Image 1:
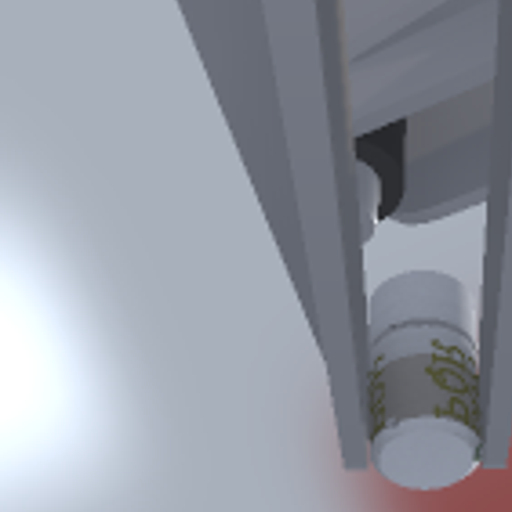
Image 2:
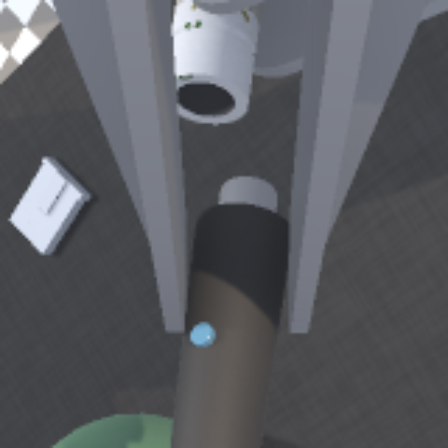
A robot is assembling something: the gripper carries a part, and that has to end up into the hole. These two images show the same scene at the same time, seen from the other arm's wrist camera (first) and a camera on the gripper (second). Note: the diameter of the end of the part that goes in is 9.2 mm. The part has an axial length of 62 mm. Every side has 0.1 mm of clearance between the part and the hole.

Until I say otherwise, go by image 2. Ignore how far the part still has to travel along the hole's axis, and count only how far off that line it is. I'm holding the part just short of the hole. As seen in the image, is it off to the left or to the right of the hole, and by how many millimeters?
To the right, 8.8 mm
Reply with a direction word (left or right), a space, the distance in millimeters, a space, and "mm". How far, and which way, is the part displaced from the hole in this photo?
right 8.8 mm
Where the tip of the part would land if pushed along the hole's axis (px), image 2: (257, 129)
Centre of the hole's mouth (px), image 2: (205, 99)
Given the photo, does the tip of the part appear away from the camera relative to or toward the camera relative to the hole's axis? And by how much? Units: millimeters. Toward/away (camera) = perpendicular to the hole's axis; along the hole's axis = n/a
Away, 6.0 mm
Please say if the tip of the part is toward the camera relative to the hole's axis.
No
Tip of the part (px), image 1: (341, 224)
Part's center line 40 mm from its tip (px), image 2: (218, 425)
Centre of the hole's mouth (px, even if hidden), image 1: (421, 309)
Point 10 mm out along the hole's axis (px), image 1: (419, 251)
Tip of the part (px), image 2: (249, 192)
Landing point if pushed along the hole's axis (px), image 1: (341, 288)
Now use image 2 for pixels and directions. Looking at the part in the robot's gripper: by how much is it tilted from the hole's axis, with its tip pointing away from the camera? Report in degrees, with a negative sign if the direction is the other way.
5
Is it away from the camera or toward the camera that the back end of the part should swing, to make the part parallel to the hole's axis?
Away
